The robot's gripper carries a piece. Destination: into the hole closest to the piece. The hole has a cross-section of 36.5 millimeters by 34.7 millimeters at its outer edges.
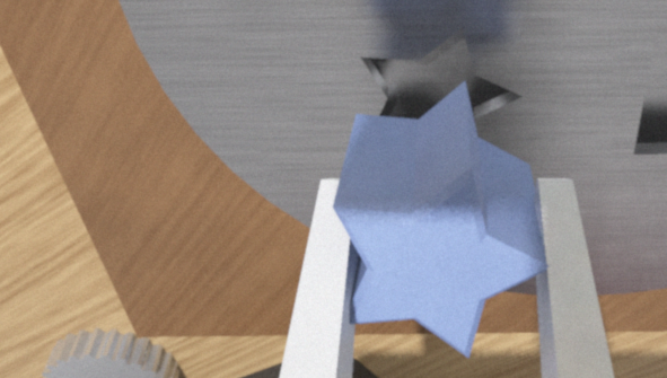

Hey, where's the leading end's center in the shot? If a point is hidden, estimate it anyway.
(435, 162)
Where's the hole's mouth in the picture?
(435, 97)
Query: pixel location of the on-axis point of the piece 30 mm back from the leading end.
(433, 243)
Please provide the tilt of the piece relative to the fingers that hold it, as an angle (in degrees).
30°
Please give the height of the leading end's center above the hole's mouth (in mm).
21 mm
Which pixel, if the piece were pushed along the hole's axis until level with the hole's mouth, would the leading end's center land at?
(436, 97)
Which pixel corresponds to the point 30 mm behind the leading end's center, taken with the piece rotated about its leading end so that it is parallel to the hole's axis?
(433, 283)
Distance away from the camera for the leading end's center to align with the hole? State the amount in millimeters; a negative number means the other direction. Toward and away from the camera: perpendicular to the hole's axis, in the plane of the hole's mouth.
0
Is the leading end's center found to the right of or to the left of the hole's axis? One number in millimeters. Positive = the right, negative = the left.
0
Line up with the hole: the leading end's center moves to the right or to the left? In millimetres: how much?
0 mm
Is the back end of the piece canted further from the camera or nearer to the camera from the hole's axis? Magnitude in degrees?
Nearer, 17°
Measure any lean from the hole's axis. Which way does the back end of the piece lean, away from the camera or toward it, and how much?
Toward the camera, 17 degrees.
